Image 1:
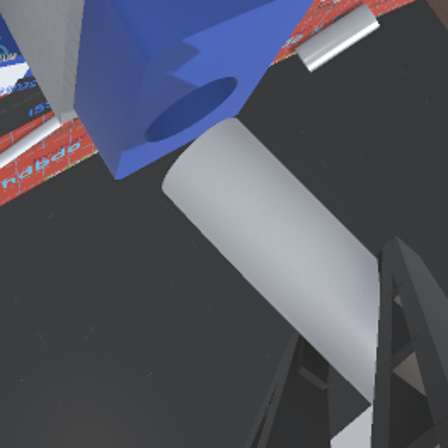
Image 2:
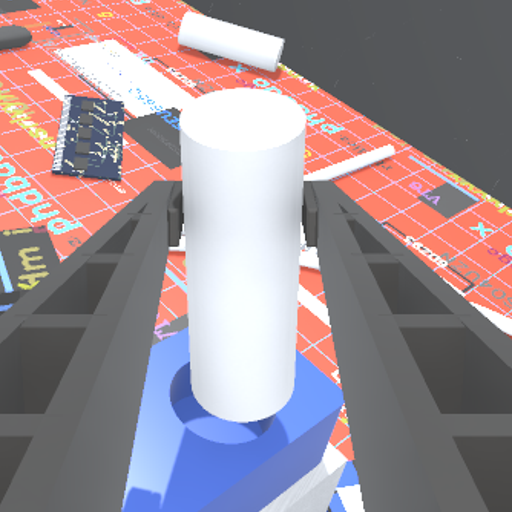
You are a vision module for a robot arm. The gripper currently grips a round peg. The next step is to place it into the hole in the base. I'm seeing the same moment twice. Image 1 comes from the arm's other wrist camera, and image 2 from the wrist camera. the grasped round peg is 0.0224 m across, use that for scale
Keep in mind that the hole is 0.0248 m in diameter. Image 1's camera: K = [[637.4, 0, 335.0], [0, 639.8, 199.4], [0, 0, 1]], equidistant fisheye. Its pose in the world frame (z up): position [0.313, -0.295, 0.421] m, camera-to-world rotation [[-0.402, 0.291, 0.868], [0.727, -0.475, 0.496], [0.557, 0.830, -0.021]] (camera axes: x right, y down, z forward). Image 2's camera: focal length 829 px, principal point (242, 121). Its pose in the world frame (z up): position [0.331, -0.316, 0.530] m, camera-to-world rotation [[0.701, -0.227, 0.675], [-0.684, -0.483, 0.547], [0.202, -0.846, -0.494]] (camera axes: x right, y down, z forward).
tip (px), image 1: (200, 155)
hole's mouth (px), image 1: (191, 110)
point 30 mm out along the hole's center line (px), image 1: (264, 222)
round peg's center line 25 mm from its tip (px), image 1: (281, 238)
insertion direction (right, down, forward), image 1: [-0.56, -0.83, 0.02]
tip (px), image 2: (242, 380)
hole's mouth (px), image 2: (223, 397)
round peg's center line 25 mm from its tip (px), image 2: (242, 292)
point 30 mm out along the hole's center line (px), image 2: (250, 299)
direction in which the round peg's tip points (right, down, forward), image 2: [0.00, 0.86, 0.50]
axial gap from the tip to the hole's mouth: 10.4 mm
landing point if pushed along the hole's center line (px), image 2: (233, 412)
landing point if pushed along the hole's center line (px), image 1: (175, 116)
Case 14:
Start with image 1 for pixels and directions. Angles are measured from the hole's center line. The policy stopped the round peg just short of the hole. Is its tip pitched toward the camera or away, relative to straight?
Its tip is pitched away from the camera.
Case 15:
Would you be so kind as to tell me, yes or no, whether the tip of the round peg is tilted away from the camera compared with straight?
Yes
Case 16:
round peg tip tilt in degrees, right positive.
-11
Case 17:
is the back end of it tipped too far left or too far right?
right
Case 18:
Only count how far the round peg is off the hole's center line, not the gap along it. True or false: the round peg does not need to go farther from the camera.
False
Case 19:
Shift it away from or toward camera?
Away
